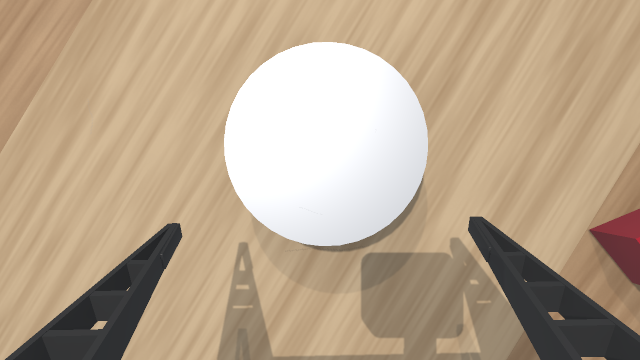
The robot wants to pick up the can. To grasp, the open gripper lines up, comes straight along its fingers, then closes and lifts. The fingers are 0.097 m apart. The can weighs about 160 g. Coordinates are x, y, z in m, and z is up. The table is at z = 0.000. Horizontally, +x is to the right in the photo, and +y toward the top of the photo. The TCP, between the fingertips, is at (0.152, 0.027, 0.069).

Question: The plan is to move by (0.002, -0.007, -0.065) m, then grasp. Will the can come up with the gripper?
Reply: No

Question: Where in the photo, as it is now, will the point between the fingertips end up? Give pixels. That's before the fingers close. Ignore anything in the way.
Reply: (327, 226)

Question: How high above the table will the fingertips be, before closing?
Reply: 0.004 m

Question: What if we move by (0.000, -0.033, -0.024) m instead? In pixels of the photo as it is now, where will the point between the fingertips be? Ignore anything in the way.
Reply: (324, 304)

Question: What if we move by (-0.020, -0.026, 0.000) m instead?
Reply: (264, 302)

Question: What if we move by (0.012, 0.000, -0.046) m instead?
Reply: (350, 214)

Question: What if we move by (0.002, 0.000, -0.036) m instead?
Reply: (328, 217)
